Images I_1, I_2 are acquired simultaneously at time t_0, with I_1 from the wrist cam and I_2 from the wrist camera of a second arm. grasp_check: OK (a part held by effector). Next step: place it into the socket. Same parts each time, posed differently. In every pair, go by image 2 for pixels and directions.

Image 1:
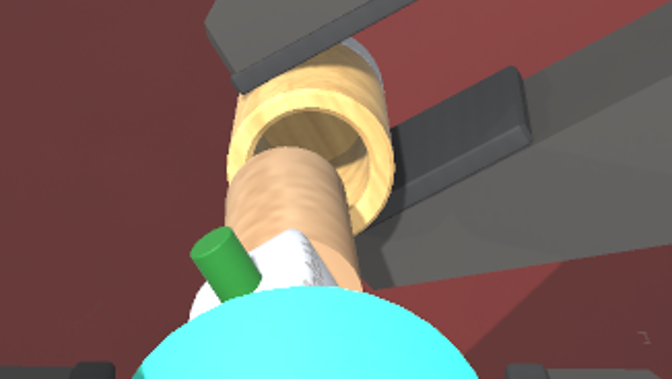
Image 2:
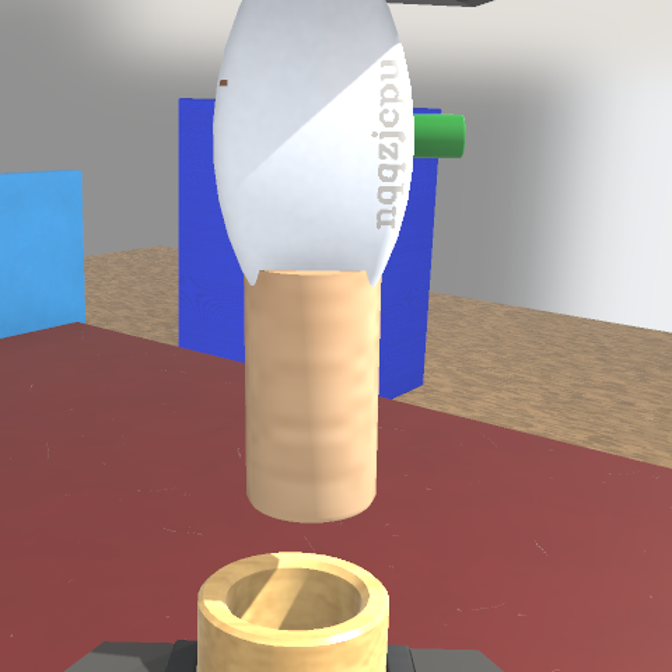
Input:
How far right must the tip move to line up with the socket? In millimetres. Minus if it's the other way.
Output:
-1.2

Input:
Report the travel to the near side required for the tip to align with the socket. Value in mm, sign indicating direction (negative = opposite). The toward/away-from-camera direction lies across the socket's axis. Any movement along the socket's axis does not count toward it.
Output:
1.8

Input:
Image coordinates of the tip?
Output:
(311, 496)

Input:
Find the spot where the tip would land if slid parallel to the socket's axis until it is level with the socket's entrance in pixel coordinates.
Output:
(308, 582)

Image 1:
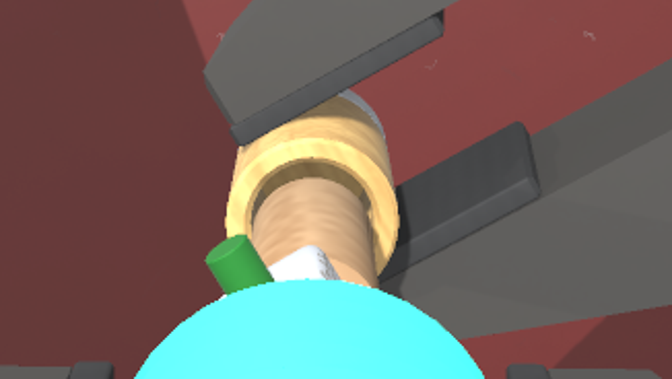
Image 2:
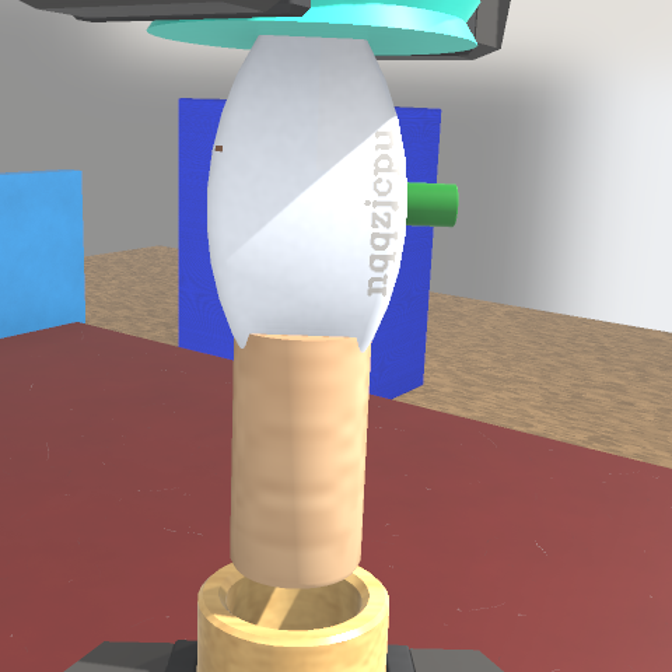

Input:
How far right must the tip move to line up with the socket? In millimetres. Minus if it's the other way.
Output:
0.0

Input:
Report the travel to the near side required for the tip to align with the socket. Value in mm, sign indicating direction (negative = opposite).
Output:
0.0

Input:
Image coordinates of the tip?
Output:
(295, 559)

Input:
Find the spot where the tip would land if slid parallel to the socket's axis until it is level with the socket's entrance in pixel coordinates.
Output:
(294, 591)
